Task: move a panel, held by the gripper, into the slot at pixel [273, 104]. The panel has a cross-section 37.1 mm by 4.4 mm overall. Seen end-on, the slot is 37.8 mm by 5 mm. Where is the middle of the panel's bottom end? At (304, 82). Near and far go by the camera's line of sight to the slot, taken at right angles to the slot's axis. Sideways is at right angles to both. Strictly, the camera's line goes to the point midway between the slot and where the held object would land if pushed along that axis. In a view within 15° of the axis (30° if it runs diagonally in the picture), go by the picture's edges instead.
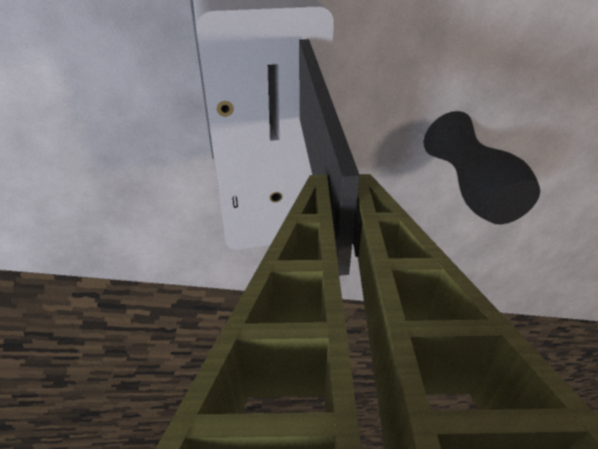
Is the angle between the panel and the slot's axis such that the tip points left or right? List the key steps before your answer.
Tip at (304, 82)
50 mm back along its center line: (320, 139)
If it were straight, that would be at (334, 137)
The difference has a component of 14.1 px left
At about 2.8 px/mm, that's 14.1 / 2.8 = 5.0 mm
Its back end leans asin(5.0 / 50) = 6° that way, so its tip points right
=> right

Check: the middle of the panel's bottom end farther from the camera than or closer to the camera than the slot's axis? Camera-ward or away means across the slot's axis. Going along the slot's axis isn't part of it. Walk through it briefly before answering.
Tip at (304, 82), slot at (273, 104)
Gap along the axis ≈ 2.8 mm
Pushed straight in, it lands at (302, 79)
Its miss has a component of 9.7 px closer to the camera
Scale that way ≈ 2.03 px/mm
Offset = 9.7 / 2.03 = 4.8 mm
=> closer

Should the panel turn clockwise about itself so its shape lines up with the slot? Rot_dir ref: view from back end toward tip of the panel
yes
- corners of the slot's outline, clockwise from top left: (267, 64), (278, 63), (279, 140), (269, 140)
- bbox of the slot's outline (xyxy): [267, 63, 279, 140]
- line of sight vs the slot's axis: 27°
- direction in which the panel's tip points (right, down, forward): [-0.11, -0.67, 0.74]
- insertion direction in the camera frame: [-0.22, -0.65, 0.73]
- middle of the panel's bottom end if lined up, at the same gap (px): (275, 107)
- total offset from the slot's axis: 17.4 mm
